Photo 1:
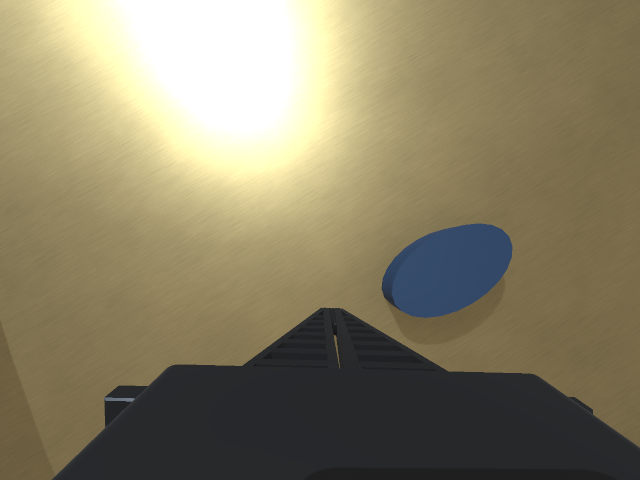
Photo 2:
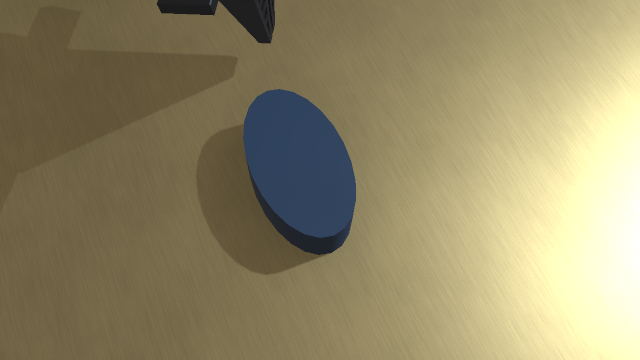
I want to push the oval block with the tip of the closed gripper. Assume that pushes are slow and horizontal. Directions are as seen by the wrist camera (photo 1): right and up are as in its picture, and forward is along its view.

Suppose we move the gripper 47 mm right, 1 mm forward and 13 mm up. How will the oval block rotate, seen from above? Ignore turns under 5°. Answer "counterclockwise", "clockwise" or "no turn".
no turn

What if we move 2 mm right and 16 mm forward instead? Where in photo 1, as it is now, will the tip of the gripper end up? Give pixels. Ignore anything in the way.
(333, 306)

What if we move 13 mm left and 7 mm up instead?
(310, 301)

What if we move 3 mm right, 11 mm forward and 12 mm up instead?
(334, 291)
